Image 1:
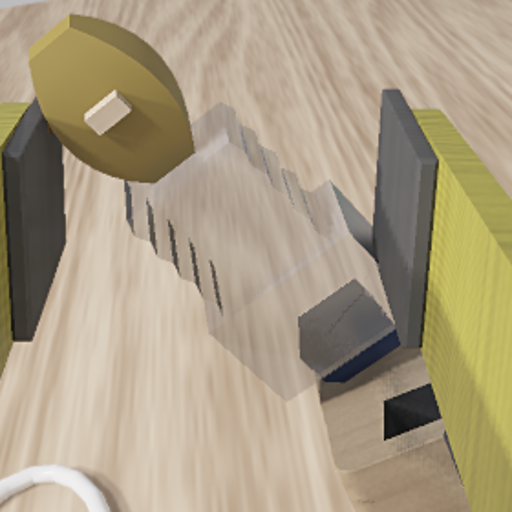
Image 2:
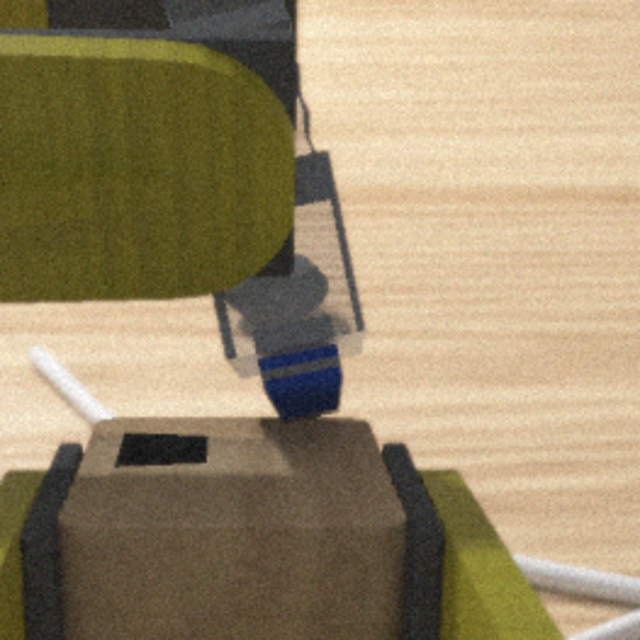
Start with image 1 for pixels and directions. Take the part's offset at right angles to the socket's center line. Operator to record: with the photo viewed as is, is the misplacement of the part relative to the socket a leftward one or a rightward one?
Leftward

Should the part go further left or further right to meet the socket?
right

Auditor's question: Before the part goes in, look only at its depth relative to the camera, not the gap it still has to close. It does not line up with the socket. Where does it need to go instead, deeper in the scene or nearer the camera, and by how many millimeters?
Nearer the camera, 15.3 mm

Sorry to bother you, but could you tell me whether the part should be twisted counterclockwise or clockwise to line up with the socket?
Counterclockwise

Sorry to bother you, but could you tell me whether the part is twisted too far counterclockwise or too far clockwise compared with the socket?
Clockwise

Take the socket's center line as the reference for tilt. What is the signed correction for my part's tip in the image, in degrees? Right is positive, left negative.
-17°

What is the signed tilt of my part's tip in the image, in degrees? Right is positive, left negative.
17°

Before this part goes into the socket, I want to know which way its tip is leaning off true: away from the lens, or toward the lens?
Away from the lens

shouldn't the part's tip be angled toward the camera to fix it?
yes

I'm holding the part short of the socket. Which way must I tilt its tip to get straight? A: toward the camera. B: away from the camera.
A
